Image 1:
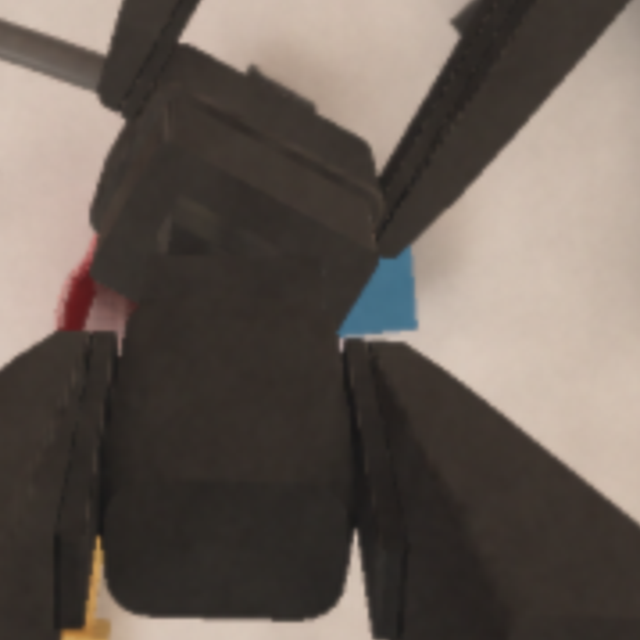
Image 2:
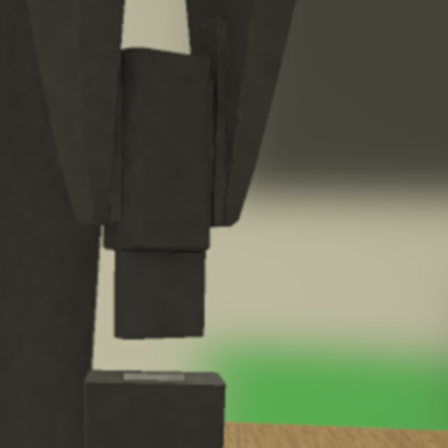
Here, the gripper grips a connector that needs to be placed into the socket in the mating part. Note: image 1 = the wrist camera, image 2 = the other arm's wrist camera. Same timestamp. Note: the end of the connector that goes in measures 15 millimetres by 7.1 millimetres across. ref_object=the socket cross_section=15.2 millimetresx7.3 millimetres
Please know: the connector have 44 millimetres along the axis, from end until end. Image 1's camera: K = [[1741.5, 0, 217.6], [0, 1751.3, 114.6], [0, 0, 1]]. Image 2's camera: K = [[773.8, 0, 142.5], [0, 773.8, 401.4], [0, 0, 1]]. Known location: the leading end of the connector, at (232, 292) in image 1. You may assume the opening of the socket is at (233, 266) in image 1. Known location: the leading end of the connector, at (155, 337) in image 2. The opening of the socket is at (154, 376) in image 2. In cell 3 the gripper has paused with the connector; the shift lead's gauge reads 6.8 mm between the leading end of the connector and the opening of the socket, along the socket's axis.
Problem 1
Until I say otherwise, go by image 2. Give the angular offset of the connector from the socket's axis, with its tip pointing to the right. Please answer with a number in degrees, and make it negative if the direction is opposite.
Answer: 1
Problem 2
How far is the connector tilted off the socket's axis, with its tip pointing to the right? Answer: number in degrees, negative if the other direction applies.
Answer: 1
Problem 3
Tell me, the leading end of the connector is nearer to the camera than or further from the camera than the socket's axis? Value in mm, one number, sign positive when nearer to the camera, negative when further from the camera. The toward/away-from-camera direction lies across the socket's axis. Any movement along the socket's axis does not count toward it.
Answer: 0.0
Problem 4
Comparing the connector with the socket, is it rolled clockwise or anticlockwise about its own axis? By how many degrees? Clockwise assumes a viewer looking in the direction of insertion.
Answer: 28 degrees anticlockwise
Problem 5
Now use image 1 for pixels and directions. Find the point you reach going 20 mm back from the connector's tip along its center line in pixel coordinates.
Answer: (229, 389)
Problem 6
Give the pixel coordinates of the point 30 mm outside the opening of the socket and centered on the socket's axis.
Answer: (227, 404)
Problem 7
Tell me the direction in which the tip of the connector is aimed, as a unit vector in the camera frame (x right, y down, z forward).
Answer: [0.02, -0.27, 0.96]
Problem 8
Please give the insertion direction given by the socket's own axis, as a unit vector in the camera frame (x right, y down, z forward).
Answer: [0.02, -0.26, 0.97]
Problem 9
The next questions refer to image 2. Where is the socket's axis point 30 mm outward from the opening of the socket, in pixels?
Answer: (158, 195)
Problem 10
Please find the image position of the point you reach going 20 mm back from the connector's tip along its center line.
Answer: (157, 215)
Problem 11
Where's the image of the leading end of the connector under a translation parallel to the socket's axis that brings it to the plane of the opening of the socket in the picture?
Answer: (154, 376)
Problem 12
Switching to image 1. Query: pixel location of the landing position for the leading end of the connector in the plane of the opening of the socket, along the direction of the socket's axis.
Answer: (233, 266)
